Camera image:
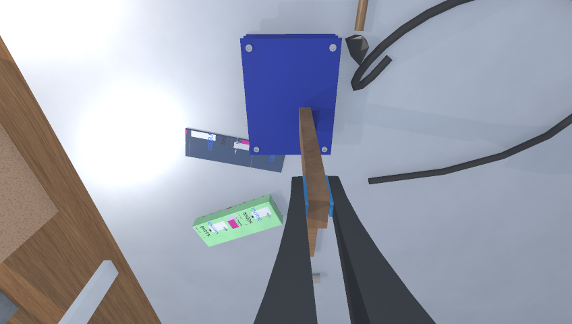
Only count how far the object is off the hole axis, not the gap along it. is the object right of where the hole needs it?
no
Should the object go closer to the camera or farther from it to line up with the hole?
Farther
